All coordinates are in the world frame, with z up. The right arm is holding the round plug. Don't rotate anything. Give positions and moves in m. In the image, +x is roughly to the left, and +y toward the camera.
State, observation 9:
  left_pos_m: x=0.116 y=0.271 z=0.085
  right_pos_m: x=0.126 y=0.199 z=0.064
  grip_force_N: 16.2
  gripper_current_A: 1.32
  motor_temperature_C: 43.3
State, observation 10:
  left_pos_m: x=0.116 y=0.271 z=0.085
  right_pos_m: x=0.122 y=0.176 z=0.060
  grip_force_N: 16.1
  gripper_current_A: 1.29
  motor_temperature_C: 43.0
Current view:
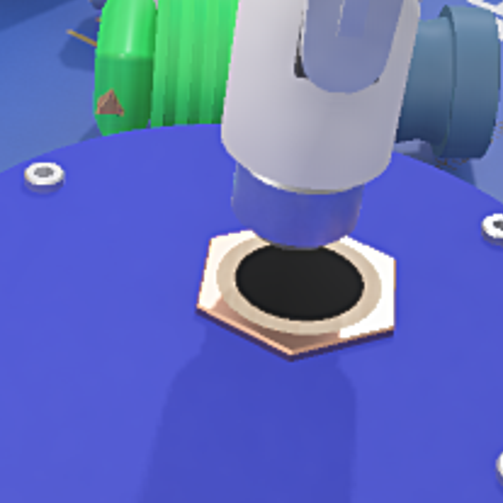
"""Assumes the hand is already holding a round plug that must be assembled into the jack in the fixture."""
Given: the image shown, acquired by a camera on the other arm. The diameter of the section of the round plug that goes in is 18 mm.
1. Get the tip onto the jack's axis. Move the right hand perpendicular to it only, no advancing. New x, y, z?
x=0.120 y=0.178 z=0.060

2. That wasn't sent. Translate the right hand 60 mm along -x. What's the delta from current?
x=-0.060 y=0.000 z=0.000
